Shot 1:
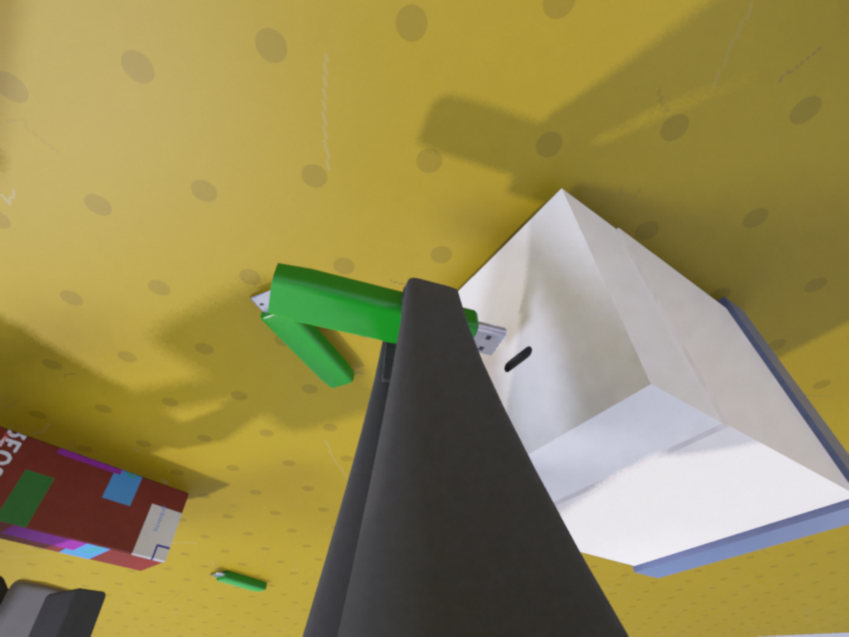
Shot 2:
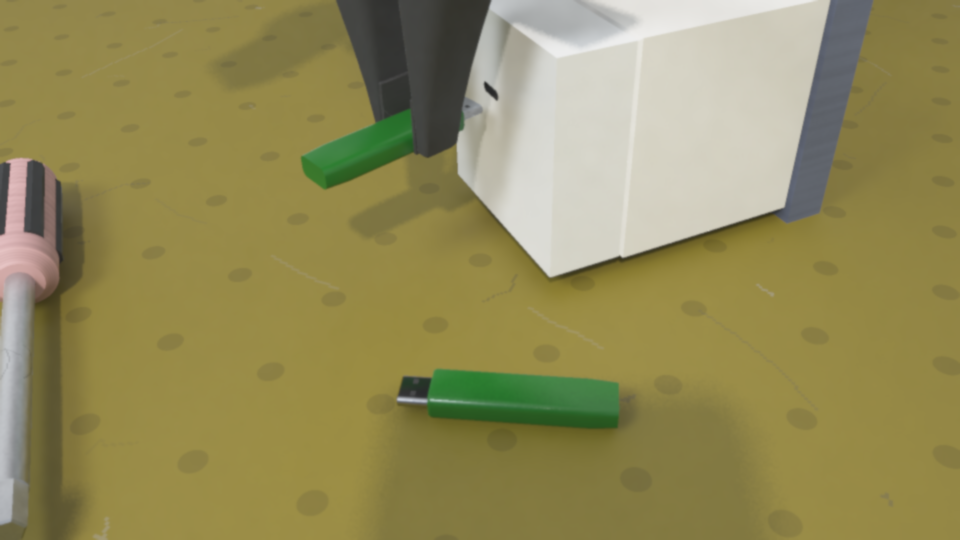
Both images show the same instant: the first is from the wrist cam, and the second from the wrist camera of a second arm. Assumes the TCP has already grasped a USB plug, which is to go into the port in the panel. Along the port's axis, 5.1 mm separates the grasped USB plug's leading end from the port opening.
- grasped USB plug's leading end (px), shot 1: (498, 342)
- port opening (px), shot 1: (517, 359)
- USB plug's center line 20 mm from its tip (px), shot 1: (409, 320)
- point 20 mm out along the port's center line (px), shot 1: (443, 323)
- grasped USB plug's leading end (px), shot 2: (472, 104)
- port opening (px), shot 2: (490, 91)
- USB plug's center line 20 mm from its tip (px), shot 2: (409, 131)
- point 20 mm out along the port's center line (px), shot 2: (417, 107)
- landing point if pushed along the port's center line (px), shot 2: (491, 99)
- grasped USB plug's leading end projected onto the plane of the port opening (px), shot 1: (516, 350)
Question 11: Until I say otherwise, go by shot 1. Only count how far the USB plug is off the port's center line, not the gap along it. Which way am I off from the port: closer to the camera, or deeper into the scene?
Deeper into the scene.
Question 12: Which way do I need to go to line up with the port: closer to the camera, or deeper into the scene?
Closer to the camera.
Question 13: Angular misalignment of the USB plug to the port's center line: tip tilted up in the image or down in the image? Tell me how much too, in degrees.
11.8 degrees up
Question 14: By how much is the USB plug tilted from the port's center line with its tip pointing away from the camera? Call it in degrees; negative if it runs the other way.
-11.0
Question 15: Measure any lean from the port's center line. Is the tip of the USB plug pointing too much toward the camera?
Yes
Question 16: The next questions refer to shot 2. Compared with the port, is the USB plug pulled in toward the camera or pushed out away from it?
Pushed out
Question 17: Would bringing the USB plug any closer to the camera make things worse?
No
